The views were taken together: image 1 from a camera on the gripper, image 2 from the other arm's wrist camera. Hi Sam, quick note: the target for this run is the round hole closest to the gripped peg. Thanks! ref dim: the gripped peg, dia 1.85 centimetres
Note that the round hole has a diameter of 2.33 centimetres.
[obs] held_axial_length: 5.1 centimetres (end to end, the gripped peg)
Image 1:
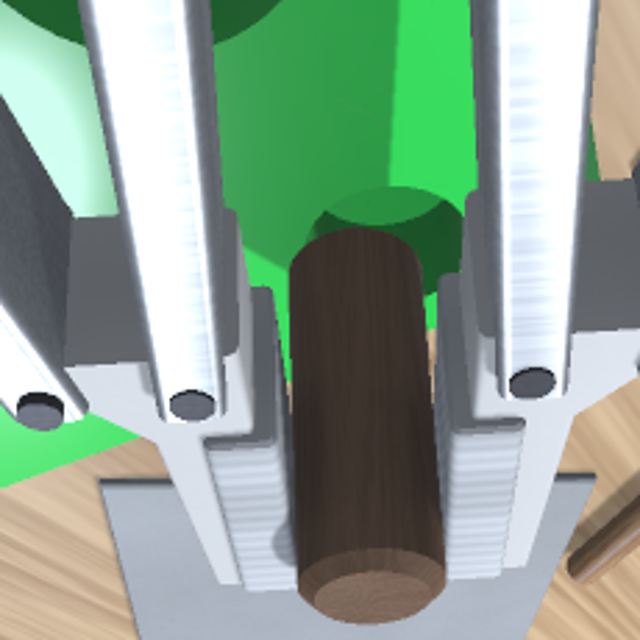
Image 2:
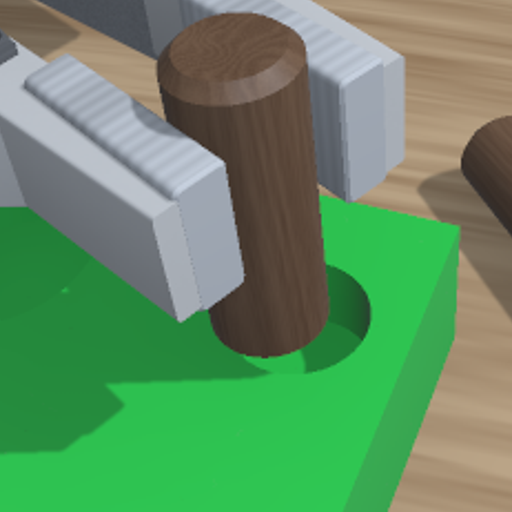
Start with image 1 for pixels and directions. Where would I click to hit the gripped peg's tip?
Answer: (354, 265)
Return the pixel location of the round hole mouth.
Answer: (387, 249)
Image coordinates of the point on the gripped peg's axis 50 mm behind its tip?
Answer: (372, 589)
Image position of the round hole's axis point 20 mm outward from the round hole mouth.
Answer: (396, 368)
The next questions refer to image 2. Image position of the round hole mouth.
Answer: (298, 315)
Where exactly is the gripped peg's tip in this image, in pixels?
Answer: (270, 318)
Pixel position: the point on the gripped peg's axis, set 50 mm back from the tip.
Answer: (230, 54)
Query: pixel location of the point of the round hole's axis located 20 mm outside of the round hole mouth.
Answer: (286, 226)
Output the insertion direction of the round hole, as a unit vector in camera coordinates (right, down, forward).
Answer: [0.00, 0.61, 0.80]
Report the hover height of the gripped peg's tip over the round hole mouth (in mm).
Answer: 3 mm
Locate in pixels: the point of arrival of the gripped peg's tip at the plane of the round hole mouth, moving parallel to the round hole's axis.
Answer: (272, 330)
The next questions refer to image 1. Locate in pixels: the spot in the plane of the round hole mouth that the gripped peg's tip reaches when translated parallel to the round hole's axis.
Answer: (353, 248)
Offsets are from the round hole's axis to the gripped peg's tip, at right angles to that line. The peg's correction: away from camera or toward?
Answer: Away from the camera.
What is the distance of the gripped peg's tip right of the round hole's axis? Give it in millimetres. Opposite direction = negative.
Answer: -5
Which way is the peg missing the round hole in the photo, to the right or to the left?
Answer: It's missing it to the left.
